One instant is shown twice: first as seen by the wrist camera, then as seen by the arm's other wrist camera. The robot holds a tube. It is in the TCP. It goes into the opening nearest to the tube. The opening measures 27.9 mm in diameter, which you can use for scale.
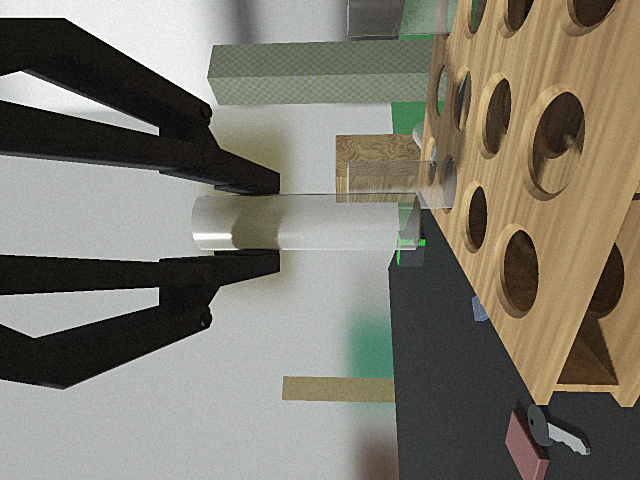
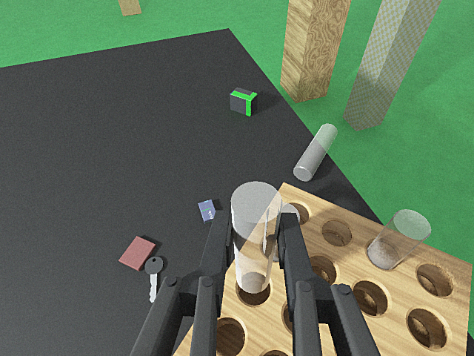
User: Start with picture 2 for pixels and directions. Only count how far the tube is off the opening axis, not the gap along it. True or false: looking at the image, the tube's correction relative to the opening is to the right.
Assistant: True
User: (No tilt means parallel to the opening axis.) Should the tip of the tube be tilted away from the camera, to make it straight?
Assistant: Yes
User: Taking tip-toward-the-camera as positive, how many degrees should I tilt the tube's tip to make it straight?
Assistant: -1.9 degrees
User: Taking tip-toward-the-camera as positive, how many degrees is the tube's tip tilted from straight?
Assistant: 1.9 degrees
